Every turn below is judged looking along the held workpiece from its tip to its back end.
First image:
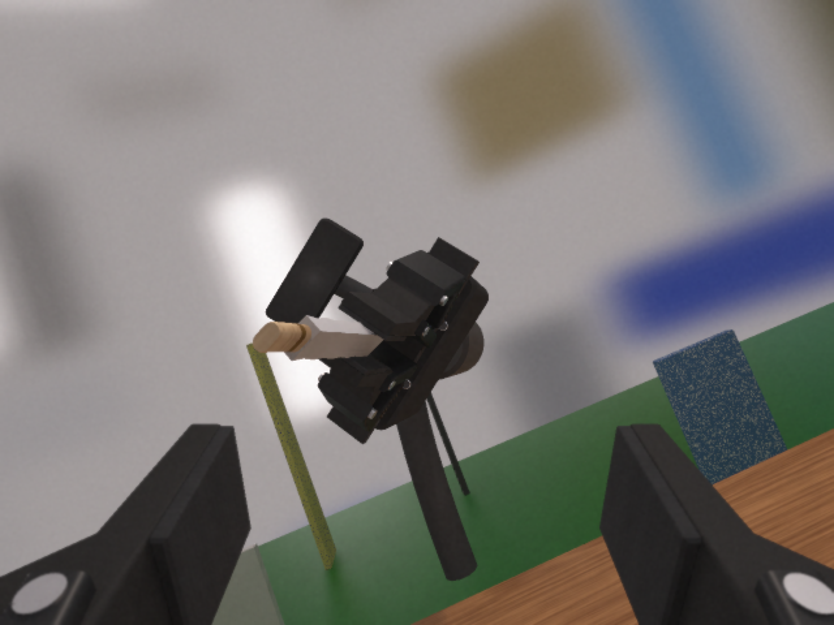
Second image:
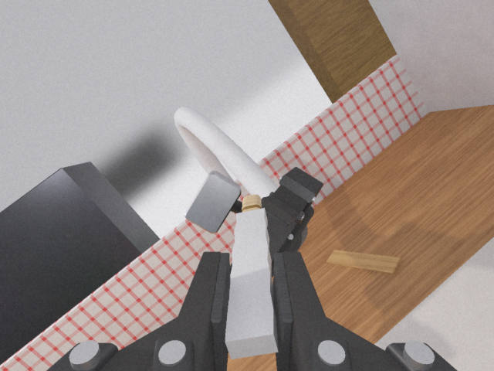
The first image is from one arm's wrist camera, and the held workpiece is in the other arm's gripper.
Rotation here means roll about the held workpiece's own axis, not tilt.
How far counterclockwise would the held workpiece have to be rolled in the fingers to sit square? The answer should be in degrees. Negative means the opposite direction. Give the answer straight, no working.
13
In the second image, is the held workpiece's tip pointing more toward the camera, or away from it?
Away
